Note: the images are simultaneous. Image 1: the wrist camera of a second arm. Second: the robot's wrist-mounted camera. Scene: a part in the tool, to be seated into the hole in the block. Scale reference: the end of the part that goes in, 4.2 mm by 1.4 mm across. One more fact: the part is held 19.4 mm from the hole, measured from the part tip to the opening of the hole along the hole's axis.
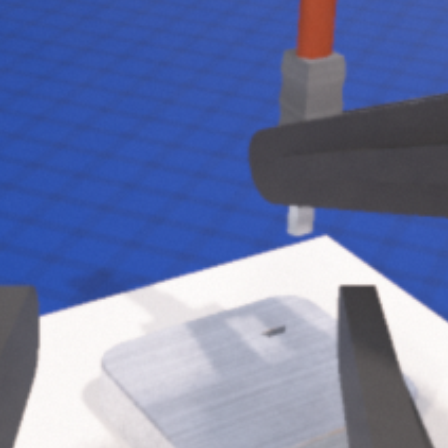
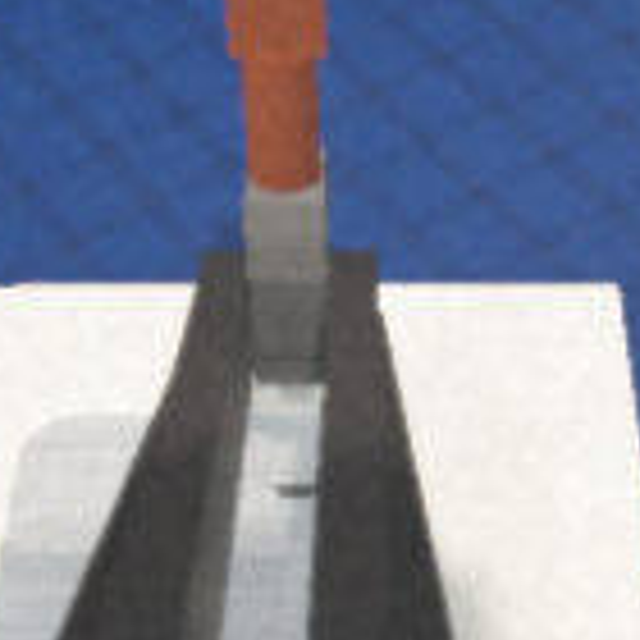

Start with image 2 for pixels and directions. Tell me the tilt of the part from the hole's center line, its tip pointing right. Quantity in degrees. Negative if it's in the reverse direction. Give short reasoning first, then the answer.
Tip at (297, 400)
30 mm back along its center line: (284, 159)
If it were straight, that would be at (284, 159)
The difference has a component of 0.0 px left
At about 13.04 px/mm, that's 0.0 / 13.04 = 0.0 mm
Its tail end leans asin(0.0 / 30) = 0° that way
=> 0
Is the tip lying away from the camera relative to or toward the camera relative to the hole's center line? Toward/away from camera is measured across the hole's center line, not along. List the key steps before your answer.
Image 2: tip at (297, 400), hole at (295, 490)
Image 1: tip at (301, 232), hole at (274, 331)
Let g be the gap along the axis, d the offset away from image 2's camera, and s the offset to the right in image 2
s ≈ 0.6 mm
In image 2 it looks 7.8 mm out along the axis: 0.57 g + 0.82 d = 7.8
In image 1 it looks 14.9 mm out along the axis: 0.84 g + 0.41 d + 0.35 s = 14.9
Solving: g = 19.4 mm, d = -4.0 mm
=> Toward
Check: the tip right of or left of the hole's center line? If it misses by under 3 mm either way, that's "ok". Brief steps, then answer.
Tip at (297, 400), hole at (295, 490)
Gap along the axis ≈ 19.4 mm
Pushed straight in, it lands at (303, 525)
Its miss has a component of 6.1 px right
Scale that way ≈ 10.28 px/mm
Offset = 6.1 / 10.28 = 0.6 mm
=> ok
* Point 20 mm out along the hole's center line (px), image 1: (281, 219)
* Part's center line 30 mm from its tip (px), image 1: (315, 41)
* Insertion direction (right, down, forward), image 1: [-0.04, 0.89, 0.45]
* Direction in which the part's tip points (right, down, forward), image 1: [-0.04, 0.89, 0.45]
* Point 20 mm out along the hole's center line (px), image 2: (288, 361)
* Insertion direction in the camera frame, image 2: [0.00, 0.73, 0.69]
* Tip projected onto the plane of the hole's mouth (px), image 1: (293, 342)
